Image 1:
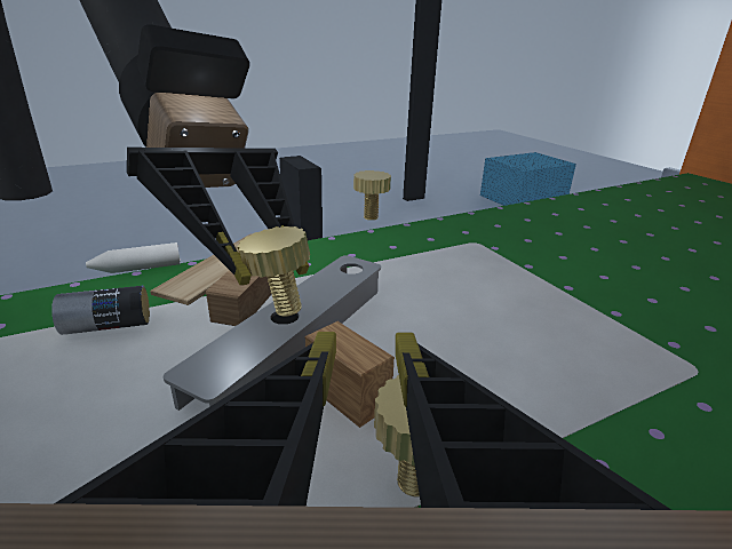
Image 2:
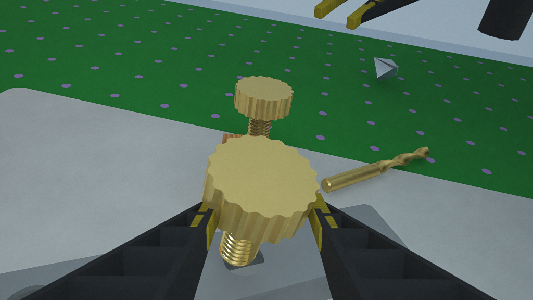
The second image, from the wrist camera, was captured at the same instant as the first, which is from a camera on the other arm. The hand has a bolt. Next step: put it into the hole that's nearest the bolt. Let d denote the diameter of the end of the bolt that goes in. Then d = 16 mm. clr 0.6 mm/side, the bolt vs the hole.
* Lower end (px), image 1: (289,309)
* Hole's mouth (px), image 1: (284,316)
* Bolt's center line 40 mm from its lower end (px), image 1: (274,249)
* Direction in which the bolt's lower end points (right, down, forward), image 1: [0.14, 0.88, 0.45]
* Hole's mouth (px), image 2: (243,258)
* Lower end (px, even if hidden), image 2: (237,250)
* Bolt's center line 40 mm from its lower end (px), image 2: (260,184)
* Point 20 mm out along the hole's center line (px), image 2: (248,224)
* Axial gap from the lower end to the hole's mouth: 4 mm
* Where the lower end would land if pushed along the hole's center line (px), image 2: (236,256)
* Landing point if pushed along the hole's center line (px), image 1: (289,315)
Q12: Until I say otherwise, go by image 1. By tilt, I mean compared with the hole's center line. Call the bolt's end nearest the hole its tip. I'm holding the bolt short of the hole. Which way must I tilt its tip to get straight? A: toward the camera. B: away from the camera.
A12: B
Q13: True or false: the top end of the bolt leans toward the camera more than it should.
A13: False
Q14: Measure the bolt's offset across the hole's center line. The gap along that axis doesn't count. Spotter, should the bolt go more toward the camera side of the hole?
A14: Yes
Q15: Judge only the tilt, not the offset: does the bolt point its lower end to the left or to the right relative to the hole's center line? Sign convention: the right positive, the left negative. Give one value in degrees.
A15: 9
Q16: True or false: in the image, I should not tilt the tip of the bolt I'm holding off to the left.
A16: False
